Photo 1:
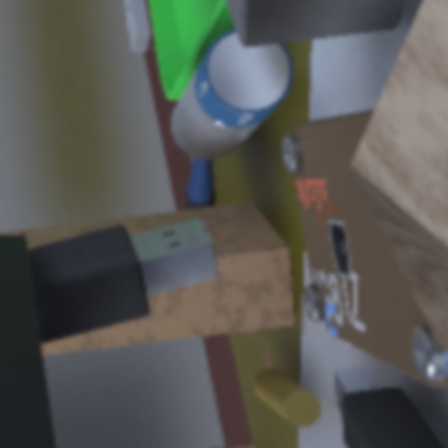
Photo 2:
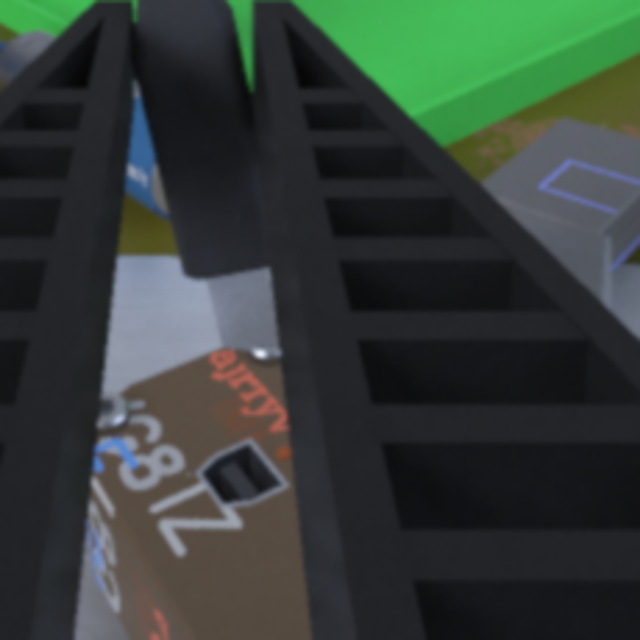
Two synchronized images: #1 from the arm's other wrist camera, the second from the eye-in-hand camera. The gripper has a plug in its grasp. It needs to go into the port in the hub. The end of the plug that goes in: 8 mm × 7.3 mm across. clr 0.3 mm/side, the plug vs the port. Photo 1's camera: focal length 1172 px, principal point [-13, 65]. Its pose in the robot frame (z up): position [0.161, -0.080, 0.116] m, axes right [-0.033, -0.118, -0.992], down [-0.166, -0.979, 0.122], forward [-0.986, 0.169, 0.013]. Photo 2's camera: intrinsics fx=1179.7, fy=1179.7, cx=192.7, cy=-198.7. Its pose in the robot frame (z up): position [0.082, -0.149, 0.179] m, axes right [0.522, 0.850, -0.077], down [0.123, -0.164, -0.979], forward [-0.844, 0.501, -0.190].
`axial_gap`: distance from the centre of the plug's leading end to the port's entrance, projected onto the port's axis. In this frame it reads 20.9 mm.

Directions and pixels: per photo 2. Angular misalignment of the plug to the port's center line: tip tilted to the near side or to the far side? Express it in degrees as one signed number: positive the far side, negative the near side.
3

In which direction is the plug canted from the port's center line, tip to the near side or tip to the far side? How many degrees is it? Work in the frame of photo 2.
Far side, 3°

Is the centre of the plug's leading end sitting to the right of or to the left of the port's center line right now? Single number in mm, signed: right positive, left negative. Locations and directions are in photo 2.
2.9

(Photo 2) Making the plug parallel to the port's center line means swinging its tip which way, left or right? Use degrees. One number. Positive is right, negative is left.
-7

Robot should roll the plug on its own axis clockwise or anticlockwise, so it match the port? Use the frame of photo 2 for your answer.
anticlockwise
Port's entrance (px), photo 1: [340, 249]
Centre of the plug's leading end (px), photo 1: [210, 249]
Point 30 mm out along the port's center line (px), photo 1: [154, 271]
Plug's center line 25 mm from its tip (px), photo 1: [59, 289]
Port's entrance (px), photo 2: [239, 476]
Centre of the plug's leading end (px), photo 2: [251, 328]
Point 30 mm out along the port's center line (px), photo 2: [221, 262]
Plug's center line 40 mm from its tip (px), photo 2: [184, 36]
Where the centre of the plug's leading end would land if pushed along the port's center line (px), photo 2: [262, 475]
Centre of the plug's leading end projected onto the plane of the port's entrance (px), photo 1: [340, 233]
